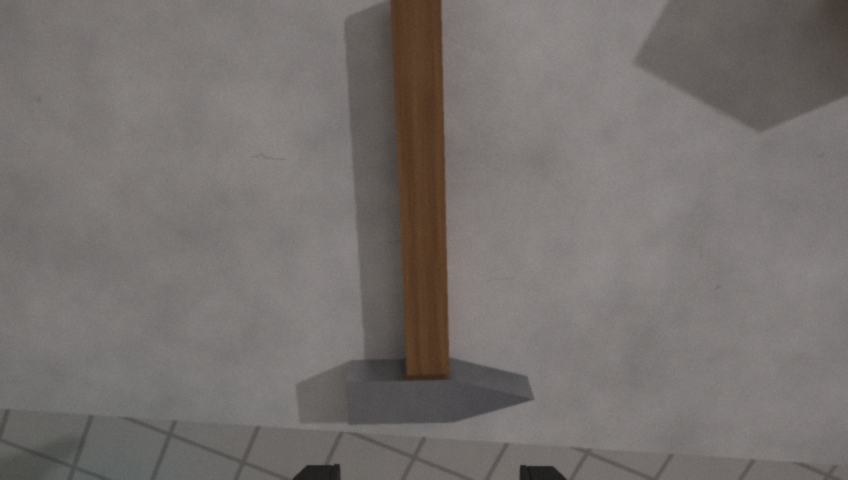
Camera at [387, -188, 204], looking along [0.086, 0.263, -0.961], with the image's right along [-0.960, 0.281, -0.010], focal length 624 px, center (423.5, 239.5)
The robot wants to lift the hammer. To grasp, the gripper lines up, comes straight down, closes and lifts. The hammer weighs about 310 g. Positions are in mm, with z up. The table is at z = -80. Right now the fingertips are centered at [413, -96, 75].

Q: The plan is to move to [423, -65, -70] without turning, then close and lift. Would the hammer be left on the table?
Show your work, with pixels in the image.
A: Open fingertips: [382, 338] and [472, 338]
Their height above the table: 10 mm
Way in: clear.
The fingers overlap it by 7 mm from their tips.
Width at the pads: 19 mm
Once gripped, the pads press on it head-on.
Weight: about 310 g
Center of mass: [422, 369], 16 mm horizontally from the middle of where it's gripped
The pads can hold that.
Answer: No

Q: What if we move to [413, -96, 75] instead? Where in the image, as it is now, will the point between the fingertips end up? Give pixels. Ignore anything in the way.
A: [431, 473]

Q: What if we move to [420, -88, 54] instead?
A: [412, 453]
